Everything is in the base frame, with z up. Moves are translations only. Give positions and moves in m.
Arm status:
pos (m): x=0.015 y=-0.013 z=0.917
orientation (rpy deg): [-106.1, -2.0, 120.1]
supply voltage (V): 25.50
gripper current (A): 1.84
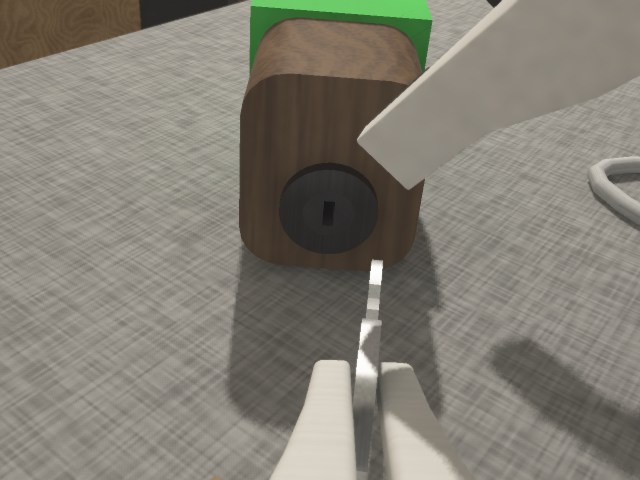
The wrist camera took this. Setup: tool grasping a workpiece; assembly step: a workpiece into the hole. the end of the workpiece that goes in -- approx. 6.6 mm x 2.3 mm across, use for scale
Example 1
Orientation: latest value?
[-106.1, -2.0, 120.1]
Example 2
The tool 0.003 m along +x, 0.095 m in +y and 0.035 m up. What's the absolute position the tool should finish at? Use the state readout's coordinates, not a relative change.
x=0.018 y=0.082 z=0.952
